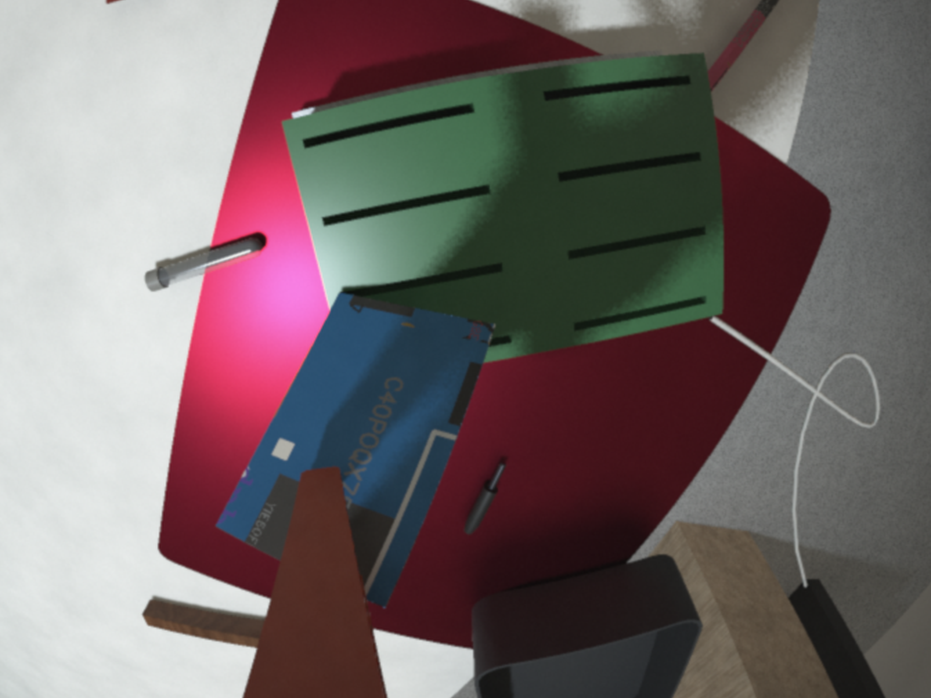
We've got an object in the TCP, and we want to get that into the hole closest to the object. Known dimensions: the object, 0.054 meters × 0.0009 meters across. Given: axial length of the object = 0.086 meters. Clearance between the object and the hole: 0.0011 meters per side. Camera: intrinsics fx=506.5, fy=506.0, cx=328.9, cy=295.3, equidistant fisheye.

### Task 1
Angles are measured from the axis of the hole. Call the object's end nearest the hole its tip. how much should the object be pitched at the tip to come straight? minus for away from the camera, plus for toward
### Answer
-37°
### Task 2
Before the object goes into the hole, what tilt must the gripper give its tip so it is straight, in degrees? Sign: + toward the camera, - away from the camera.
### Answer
-37°
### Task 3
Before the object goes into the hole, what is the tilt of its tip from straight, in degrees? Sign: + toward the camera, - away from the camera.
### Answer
+37°
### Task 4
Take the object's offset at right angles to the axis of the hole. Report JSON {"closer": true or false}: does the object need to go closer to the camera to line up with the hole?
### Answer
{"closer": true}
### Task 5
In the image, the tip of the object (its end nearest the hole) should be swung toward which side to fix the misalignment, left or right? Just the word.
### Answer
left
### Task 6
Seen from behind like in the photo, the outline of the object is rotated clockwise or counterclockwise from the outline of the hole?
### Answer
clockwise
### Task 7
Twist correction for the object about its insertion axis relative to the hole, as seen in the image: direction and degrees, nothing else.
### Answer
counterclockwise 7°
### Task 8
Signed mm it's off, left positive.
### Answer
2.9 mm
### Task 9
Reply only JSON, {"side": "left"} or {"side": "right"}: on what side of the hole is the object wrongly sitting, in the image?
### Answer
{"side": "left"}
